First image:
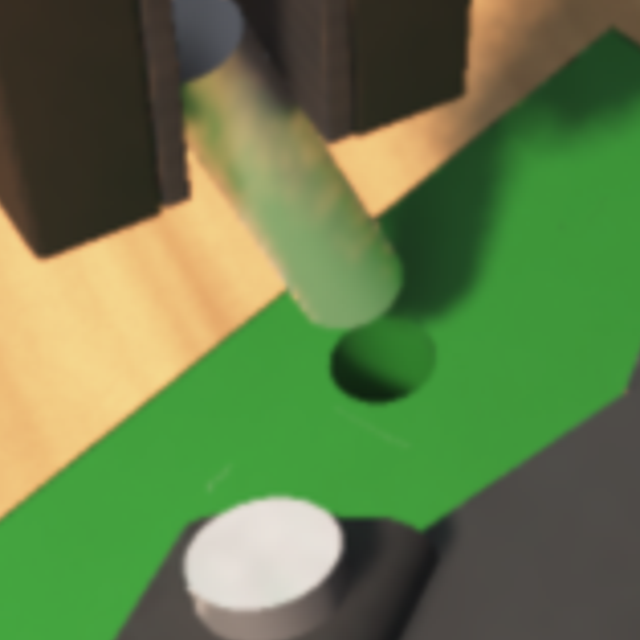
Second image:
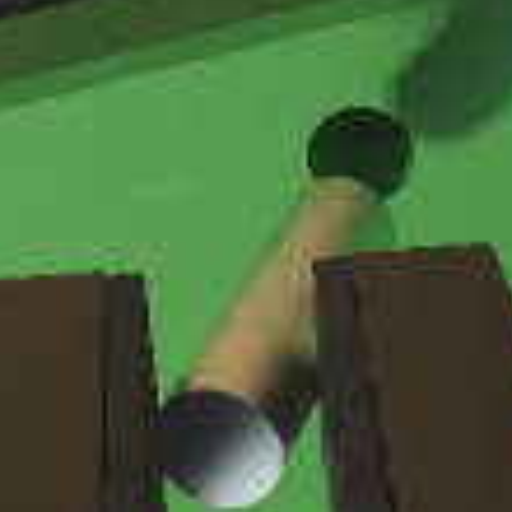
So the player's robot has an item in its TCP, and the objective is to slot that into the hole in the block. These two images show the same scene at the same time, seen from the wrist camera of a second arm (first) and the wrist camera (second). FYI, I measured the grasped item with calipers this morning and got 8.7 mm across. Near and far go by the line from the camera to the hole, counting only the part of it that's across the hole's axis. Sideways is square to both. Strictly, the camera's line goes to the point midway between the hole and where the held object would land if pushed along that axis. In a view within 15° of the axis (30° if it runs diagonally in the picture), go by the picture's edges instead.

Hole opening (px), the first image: [383, 360]
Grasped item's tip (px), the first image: [350, 283]
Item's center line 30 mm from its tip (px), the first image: [203, 64]
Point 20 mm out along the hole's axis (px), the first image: [340, 215]
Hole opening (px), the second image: [360, 156]
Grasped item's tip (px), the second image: [341, 229]
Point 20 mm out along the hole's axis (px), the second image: [347, 273]
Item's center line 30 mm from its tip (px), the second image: [231, 422]
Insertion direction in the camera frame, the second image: [0.09, -0.57, 0.82]
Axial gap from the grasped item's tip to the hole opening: 12.1 mm
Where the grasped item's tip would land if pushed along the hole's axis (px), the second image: [349, 161]
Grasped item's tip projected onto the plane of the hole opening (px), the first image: [376, 368]
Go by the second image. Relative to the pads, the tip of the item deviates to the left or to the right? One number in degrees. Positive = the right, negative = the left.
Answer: 19
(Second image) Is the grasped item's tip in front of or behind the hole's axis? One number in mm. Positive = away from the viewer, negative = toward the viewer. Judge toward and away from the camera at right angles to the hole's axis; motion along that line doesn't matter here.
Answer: 0.6
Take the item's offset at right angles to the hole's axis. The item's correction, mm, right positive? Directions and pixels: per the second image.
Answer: 0.8 mm
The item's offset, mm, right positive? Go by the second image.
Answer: -0.8 mm
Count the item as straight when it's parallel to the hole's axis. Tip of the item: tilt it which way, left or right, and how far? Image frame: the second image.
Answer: 11° to the left
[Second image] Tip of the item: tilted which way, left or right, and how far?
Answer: 11° to the right
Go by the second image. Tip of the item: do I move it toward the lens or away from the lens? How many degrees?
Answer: Toward the lens, 2°
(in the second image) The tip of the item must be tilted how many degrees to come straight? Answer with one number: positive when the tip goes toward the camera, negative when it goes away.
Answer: +2°
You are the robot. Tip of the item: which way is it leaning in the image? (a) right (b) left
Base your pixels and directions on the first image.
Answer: a
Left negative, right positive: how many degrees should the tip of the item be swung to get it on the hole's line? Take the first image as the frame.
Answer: -11°
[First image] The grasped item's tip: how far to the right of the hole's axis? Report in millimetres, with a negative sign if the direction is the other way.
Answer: -0.7
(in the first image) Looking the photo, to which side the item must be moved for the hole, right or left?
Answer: Right
